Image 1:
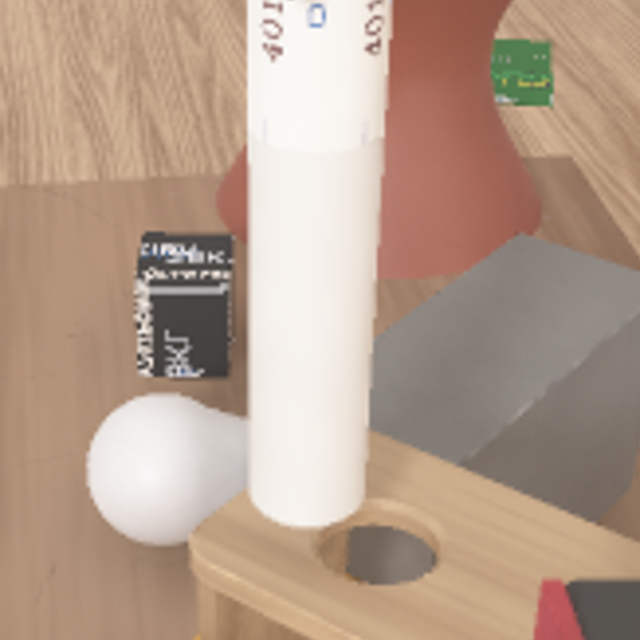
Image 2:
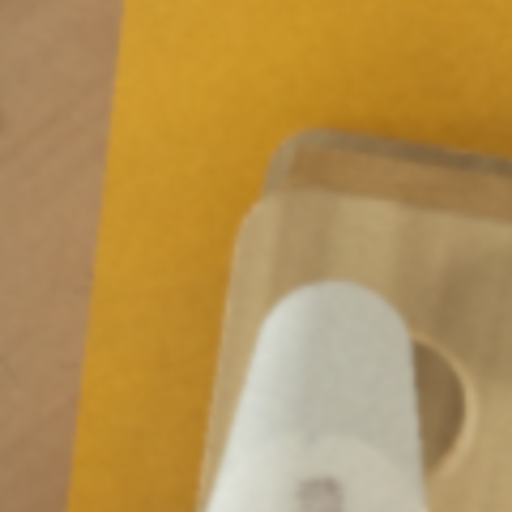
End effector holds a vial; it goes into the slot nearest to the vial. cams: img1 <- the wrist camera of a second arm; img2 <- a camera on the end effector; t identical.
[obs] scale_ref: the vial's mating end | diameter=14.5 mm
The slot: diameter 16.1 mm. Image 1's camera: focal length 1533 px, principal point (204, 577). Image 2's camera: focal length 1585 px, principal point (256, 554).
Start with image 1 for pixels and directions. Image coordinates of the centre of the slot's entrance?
(378, 540)

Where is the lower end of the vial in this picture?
(306, 497)

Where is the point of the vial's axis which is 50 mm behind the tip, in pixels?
(316, 117)

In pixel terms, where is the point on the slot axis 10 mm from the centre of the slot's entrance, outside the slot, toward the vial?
(383, 478)

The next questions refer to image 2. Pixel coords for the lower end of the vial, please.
(334, 355)

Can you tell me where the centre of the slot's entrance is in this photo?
(386, 416)

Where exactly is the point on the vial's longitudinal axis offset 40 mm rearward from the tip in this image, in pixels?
(320, 493)

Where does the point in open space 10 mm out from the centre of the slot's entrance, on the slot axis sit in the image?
(387, 447)

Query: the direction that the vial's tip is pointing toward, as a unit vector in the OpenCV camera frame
[0.07, -0.36, 0.93]

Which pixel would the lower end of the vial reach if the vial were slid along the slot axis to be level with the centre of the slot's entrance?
(336, 336)

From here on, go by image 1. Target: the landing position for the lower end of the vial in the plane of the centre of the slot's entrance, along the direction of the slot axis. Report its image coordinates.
(304, 543)

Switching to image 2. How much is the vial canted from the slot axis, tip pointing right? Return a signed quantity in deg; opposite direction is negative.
0

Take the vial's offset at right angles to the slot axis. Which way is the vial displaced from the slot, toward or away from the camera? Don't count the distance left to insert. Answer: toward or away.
toward

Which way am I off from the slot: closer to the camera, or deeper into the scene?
Closer to the camera.

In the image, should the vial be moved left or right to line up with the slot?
Right

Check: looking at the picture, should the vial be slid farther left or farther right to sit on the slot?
Farther right

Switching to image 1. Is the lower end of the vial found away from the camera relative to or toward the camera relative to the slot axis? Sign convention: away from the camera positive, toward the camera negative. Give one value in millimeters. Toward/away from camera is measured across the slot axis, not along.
-1.4
